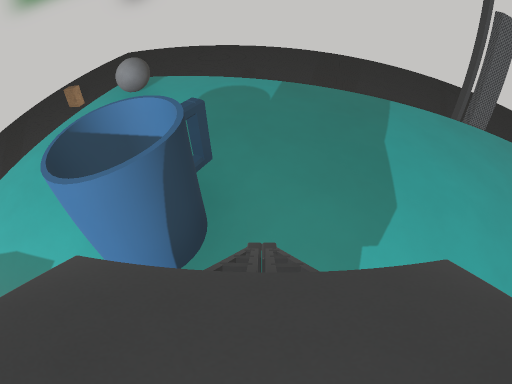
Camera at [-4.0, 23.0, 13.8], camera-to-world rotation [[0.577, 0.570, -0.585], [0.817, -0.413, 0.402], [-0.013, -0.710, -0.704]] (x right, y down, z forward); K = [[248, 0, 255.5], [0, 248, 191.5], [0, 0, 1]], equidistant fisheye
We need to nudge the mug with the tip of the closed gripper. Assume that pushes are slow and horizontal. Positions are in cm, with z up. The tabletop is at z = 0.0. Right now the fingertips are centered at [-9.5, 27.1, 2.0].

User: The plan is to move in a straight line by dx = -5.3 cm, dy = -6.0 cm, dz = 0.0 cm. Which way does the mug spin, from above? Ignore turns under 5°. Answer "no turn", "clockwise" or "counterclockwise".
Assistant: clockwise

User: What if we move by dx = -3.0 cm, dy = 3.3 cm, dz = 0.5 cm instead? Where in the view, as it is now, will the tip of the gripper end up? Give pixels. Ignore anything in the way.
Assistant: [276, 194]

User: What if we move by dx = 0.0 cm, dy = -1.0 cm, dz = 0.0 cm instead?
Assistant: [246, 268]

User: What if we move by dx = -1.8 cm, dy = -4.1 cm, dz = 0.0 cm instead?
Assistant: [180, 271]
